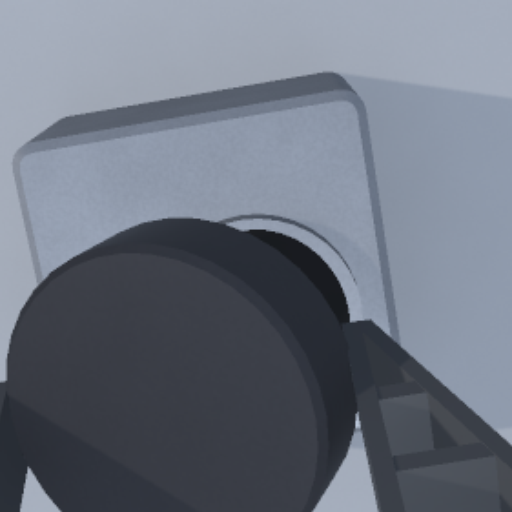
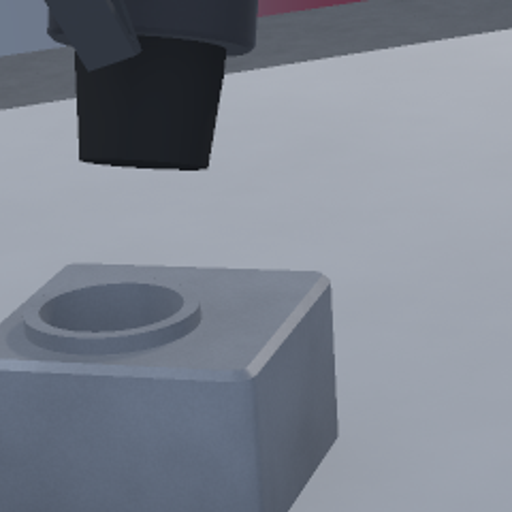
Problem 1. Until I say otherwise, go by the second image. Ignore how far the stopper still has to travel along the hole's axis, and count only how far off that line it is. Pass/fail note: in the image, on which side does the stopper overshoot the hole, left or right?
Right
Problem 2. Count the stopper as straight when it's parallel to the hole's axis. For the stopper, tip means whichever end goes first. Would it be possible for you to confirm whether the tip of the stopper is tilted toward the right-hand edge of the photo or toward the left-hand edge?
It is tilted toward the left-hand edge.
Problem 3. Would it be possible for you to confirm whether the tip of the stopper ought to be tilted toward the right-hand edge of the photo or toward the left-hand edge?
It ought to be tilted toward the right-hand edge.
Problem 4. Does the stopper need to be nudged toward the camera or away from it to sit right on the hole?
Away from it
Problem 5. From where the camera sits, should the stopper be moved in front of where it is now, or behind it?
behind
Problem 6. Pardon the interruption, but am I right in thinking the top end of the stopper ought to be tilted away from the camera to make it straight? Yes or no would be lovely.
No
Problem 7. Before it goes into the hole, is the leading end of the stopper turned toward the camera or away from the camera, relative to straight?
toward
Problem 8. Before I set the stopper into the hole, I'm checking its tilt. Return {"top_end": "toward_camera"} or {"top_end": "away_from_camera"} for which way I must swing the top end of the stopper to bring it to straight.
{"top_end": "toward_camera"}
